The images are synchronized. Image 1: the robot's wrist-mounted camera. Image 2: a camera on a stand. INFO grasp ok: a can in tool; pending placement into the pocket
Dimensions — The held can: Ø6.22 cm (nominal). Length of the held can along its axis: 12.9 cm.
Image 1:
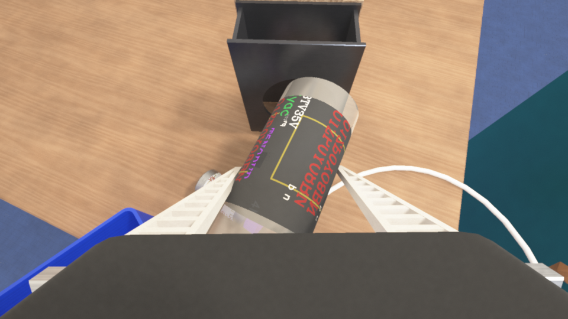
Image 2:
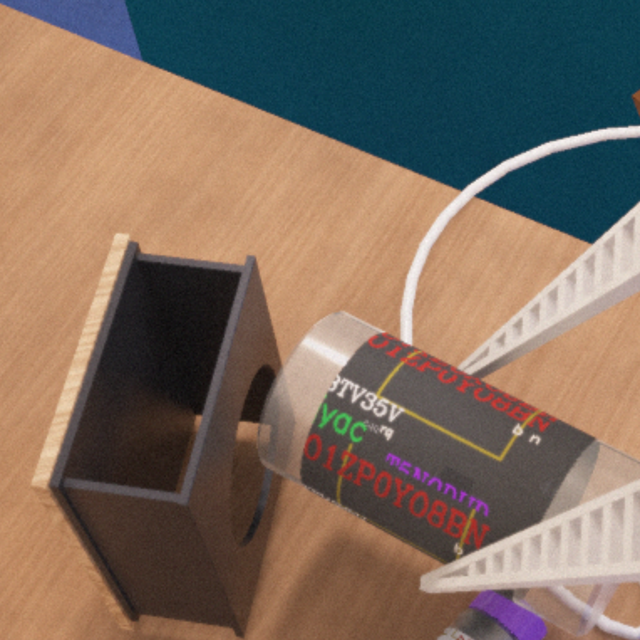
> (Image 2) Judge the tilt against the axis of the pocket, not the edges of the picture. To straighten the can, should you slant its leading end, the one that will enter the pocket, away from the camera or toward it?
toward

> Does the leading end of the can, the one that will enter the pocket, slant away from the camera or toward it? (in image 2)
away

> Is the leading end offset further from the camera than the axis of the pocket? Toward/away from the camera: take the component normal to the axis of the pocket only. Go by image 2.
No

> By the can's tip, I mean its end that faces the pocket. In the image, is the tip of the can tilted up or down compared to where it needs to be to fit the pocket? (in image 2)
up

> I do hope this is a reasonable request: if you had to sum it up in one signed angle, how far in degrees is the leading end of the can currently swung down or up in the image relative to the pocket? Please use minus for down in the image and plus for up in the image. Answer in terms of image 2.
+19°

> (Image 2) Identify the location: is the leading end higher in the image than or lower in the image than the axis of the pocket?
Higher

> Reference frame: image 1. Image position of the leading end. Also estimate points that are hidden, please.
[321, 104]

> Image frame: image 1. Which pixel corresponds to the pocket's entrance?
[298, 105]

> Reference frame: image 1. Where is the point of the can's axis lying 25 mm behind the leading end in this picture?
[309, 129]

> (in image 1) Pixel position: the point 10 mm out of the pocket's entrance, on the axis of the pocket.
[298, 113]

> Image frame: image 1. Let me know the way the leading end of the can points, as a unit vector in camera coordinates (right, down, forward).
[0.41, -0.84, 0.35]

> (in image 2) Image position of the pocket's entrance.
[255, 455]

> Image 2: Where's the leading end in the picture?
[303, 387]

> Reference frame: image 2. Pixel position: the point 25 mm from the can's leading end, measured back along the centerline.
[361, 418]

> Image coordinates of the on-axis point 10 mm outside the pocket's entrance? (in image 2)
[282, 458]

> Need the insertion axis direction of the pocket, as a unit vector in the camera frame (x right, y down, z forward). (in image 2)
[-0.98, -0.12, 0.13]

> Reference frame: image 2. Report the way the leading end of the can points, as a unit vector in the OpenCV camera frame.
[-0.86, -0.44, 0.27]

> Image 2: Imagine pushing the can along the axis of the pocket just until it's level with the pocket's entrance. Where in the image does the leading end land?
[257, 382]

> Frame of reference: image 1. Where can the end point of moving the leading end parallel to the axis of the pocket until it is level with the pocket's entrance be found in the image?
[321, 88]
